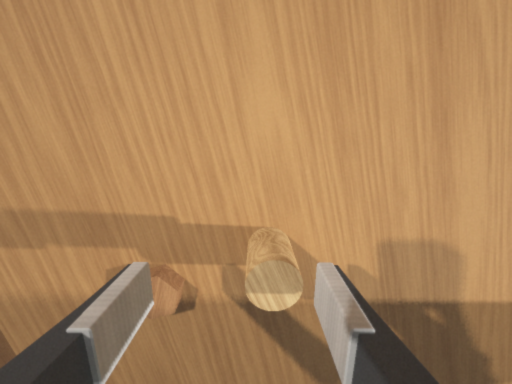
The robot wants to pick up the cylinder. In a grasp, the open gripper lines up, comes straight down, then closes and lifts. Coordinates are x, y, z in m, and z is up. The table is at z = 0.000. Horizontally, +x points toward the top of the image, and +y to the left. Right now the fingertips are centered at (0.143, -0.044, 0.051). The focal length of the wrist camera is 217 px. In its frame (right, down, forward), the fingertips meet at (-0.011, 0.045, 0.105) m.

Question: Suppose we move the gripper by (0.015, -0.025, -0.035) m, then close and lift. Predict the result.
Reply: A finger catches its edge, and pushes it aside.

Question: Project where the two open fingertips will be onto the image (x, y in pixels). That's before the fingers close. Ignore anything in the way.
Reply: (216, 226) and (342, 226)

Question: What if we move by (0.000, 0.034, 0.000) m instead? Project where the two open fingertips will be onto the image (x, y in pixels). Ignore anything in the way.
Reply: (82, 283) and (245, 284)

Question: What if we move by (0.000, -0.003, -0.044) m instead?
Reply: (185, 242) and (301, 243)

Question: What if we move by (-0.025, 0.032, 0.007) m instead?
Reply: (83, 338) and (248, 339)

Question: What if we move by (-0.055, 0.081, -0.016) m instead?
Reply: (41, 344) and (170, 345)

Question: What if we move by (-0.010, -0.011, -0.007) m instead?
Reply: (180, 292) and (330, 293)

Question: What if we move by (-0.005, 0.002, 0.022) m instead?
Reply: (122, 332) and (325, 333)

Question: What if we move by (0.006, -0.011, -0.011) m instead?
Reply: (181, 260) and (330, 261)
